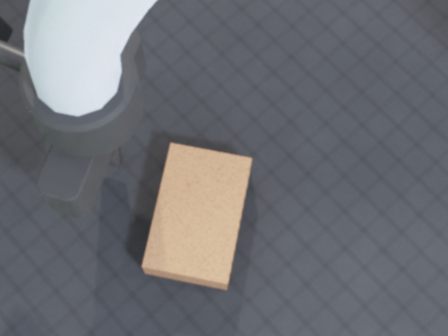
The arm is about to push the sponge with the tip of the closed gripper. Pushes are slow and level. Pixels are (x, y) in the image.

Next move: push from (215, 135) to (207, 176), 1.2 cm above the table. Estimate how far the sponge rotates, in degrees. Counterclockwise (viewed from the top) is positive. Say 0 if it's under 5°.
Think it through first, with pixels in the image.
In the image, it goes mostly down.
The center of mass is at (198, 215).
The push's line passes through the center of mass.
Pushing down, through the center of mass, slides it with almost no turn.
Answer: 0
